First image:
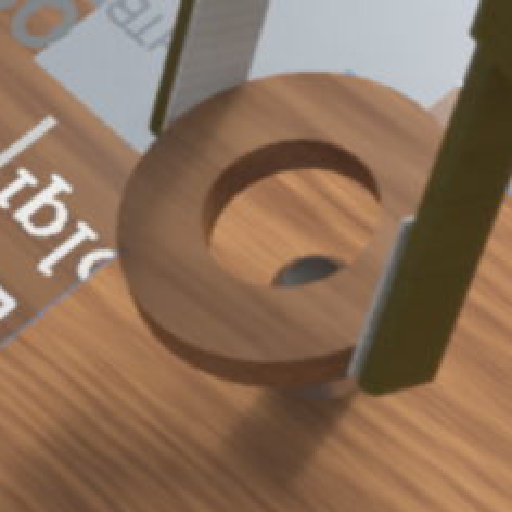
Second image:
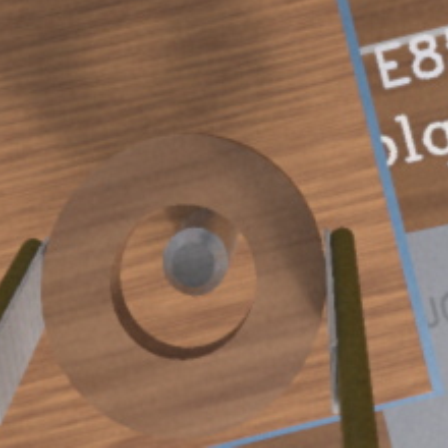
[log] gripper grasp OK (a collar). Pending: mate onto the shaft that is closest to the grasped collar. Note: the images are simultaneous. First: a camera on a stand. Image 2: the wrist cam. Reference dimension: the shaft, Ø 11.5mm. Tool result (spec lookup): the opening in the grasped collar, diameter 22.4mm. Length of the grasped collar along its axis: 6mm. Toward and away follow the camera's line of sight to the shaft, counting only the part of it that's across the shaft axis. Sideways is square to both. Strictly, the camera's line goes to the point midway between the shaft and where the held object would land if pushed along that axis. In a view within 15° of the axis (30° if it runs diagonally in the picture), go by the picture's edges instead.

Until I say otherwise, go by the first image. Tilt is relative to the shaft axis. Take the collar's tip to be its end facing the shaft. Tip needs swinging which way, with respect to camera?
Toward the camera.
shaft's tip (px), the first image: (313, 279)
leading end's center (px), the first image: (298, 241)
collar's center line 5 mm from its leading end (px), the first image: (291, 217)
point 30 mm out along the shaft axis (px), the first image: (292, 123)
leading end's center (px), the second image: (189, 272)
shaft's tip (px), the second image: (193, 264)
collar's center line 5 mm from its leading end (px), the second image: (184, 279)
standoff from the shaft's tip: 7.8 mm
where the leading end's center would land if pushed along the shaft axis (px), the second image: (197, 258)
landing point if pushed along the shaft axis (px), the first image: (303, 280)
